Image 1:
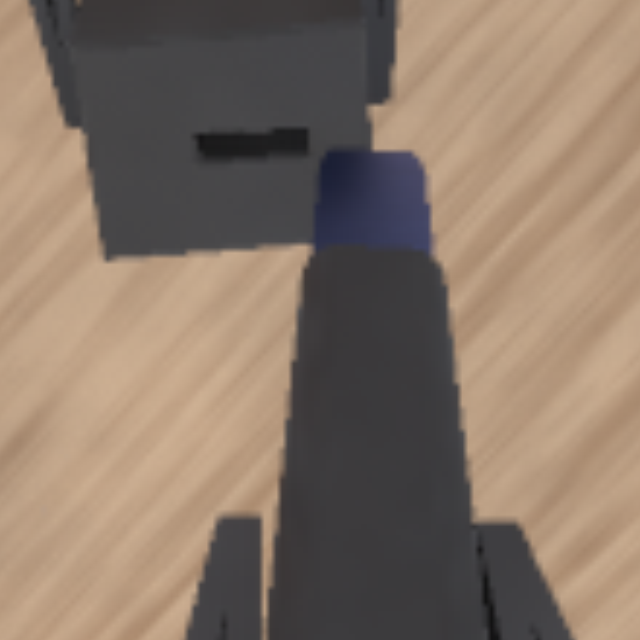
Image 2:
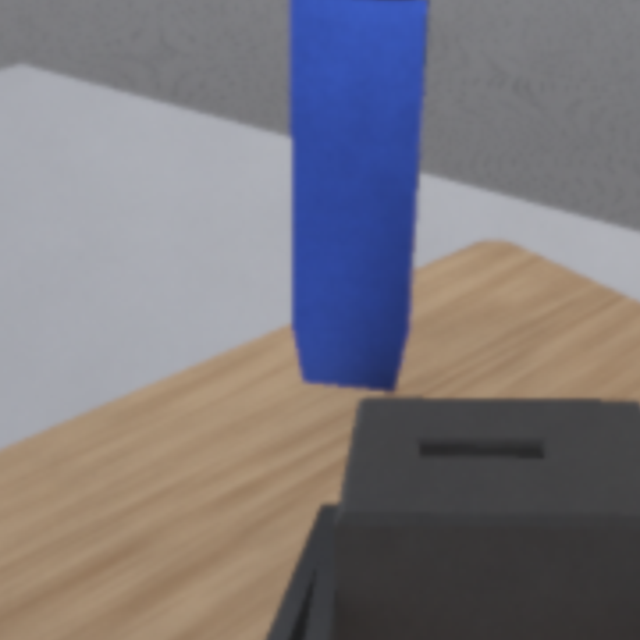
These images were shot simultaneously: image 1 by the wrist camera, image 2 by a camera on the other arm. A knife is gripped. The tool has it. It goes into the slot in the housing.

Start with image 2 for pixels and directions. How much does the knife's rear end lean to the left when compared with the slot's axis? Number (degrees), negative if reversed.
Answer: -3
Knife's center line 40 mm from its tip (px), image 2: (359, 40)
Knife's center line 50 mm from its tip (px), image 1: (372, 311)
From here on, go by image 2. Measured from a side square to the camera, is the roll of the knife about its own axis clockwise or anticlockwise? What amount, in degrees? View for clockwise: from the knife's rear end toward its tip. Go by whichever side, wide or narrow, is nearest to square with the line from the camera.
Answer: Clockwise, 11°
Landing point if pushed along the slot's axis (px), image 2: (350, 452)
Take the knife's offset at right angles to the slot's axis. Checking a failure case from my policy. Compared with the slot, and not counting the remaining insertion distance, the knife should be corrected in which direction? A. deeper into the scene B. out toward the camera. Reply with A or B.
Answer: A
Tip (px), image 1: (371, 154)
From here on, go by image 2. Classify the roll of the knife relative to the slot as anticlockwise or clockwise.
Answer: Clockwise
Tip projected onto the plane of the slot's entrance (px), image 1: (367, 126)
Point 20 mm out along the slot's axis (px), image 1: (252, 214)
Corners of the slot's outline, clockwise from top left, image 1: (197, 137), (306, 128), (309, 154), (200, 163)
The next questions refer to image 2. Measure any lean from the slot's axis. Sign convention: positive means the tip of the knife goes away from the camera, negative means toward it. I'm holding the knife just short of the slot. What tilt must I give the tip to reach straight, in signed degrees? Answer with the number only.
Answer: -8
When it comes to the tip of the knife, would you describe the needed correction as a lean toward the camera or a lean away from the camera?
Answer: Toward
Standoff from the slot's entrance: 9 mm
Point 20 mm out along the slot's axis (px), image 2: (486, 292)
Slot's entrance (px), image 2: (481, 448)
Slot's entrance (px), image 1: (253, 145)
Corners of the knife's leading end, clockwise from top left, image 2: (304, 377), (396, 388), (394, 393), (302, 382)
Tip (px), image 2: (349, 385)
